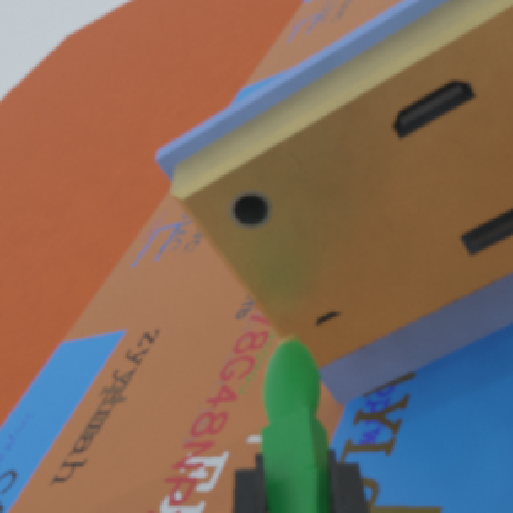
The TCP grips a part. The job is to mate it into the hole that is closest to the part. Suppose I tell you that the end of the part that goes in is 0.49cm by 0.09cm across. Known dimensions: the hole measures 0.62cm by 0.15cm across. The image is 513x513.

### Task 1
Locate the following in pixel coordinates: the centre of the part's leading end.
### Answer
(287, 338)
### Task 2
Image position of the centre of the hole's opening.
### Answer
(326, 317)
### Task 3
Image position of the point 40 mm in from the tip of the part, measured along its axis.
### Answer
(297, 482)
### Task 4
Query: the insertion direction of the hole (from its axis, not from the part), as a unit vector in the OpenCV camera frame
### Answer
[-0.03, -0.54, 0.84]
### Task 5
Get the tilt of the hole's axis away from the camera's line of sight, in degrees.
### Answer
35°
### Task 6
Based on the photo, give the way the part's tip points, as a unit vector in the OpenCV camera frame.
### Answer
[-0.01, -0.48, 0.88]
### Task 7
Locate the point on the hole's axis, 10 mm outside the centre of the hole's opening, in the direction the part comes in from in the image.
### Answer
(331, 348)
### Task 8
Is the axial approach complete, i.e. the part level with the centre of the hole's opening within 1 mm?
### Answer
No
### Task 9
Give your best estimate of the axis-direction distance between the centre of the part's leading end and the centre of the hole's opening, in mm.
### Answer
4.2 mm
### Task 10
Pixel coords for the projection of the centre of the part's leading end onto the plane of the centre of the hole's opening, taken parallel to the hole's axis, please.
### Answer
(286, 325)
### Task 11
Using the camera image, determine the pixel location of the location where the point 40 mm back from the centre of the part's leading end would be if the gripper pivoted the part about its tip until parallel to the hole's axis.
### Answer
(302, 496)
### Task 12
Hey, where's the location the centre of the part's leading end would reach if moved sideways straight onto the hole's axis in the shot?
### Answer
(328, 330)
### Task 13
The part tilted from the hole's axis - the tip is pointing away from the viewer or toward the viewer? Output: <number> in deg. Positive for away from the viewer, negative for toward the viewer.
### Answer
4
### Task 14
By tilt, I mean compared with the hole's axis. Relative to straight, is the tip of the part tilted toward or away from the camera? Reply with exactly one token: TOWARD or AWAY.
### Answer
AWAY
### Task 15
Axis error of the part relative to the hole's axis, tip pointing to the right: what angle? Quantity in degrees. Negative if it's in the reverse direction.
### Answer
1
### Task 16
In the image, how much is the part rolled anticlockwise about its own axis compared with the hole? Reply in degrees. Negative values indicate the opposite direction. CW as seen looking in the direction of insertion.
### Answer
0
